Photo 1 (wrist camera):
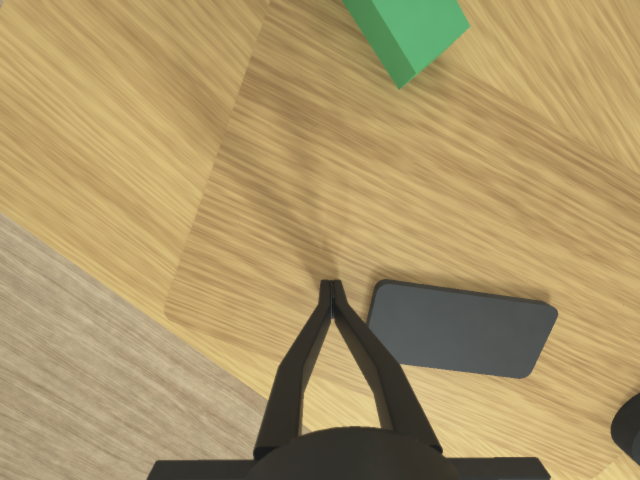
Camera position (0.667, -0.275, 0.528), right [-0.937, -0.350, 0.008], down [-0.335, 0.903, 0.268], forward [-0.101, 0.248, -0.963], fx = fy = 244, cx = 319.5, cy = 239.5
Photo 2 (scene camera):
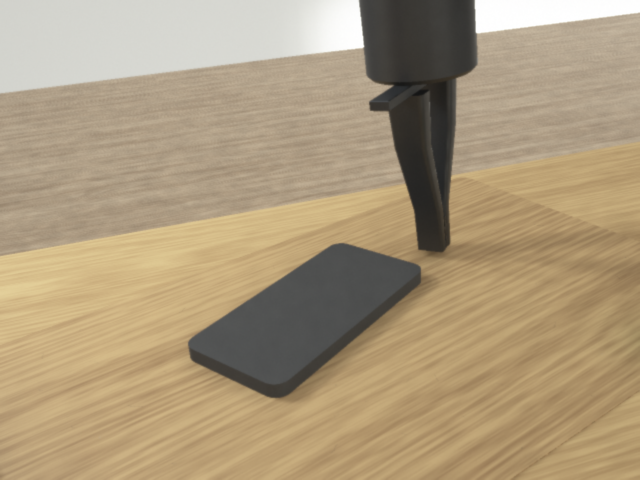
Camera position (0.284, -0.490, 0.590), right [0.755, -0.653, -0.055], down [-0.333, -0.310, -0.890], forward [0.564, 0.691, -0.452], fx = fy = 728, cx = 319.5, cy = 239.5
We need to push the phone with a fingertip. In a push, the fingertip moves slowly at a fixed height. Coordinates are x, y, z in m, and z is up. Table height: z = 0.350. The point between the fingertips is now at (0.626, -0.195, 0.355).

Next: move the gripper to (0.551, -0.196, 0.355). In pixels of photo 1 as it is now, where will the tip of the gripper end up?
(417, 317)

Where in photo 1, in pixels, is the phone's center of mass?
(455, 330)

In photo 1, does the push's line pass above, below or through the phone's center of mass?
Through it

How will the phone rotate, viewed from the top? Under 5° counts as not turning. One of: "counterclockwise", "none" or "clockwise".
none
